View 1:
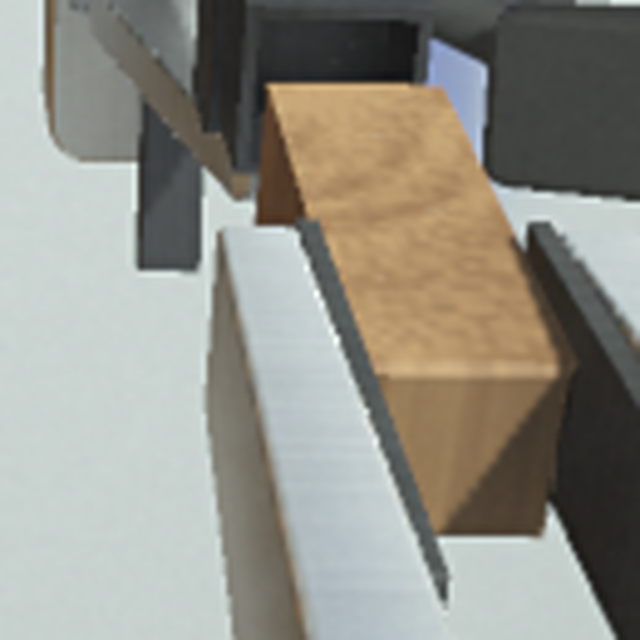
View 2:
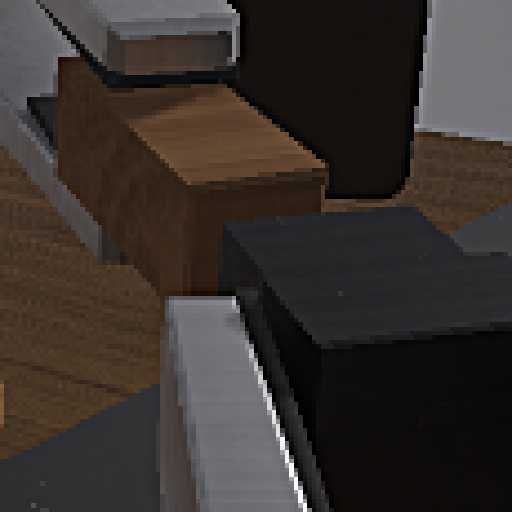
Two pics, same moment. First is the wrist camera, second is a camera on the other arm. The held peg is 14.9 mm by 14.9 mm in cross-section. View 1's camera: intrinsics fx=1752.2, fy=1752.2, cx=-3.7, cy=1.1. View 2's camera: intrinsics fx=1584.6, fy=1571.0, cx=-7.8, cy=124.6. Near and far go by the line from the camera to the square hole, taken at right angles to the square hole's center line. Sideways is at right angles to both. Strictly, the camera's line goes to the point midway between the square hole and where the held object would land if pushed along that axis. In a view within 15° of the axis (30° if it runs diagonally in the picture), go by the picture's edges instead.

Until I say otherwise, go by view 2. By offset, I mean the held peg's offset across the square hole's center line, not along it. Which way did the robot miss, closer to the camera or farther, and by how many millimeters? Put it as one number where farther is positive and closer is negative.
+2.0 mm
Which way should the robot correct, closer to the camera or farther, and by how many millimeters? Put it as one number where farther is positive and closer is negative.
-2.0 mm
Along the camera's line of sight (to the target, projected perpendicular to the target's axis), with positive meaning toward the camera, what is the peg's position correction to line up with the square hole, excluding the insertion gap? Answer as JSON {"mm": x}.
{"mm": 2.0}
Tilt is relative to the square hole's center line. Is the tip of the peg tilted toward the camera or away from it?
away
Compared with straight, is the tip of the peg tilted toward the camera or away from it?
The tip is tilted 3° away from the camera.
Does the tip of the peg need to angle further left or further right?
Further left
